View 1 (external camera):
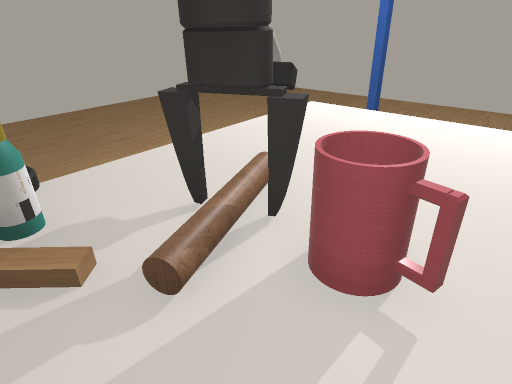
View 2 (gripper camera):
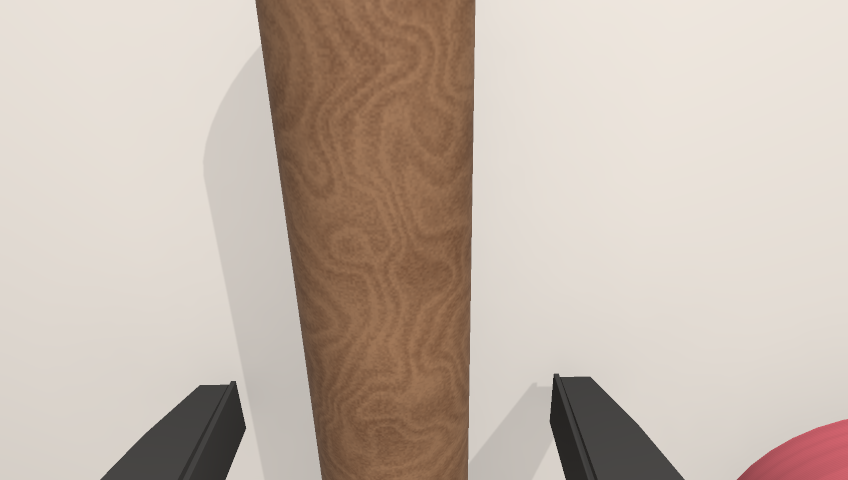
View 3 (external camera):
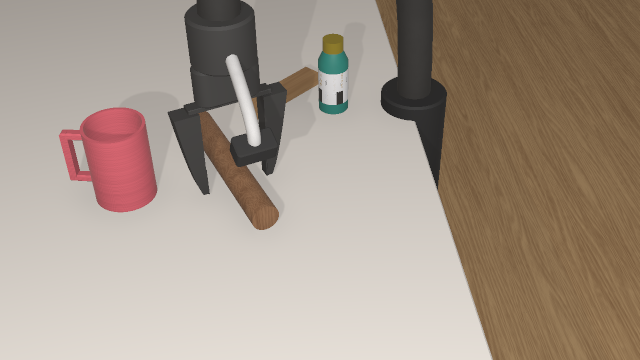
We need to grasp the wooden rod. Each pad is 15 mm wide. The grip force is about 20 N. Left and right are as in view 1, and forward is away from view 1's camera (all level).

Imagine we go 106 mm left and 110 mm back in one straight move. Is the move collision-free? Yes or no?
No
